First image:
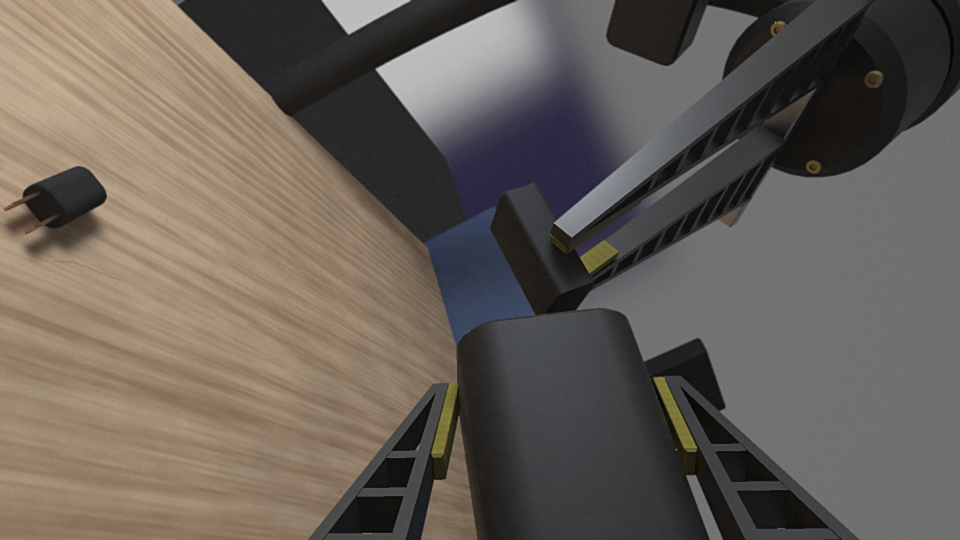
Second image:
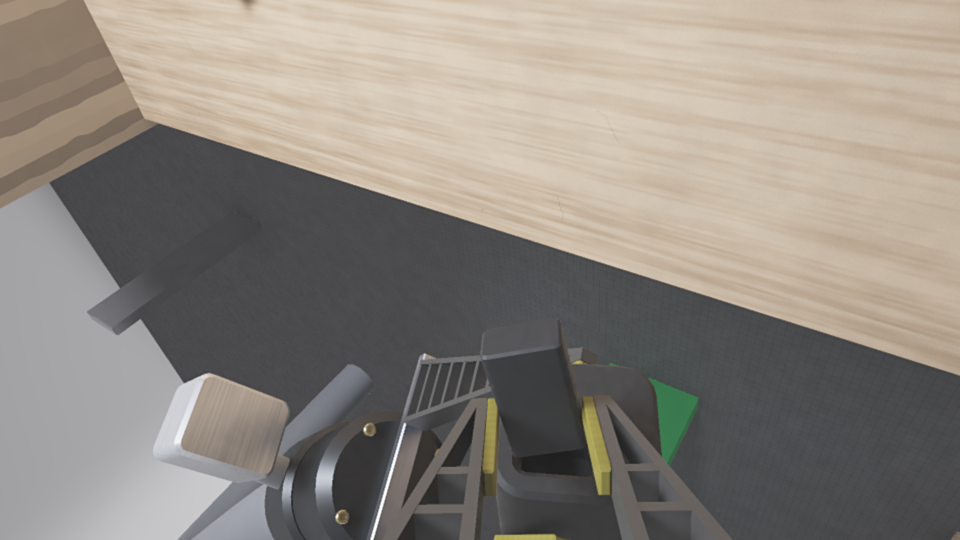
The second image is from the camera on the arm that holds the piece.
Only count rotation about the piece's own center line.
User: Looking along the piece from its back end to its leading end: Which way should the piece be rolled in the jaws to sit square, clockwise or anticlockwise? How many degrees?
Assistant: 2° anticlockwise
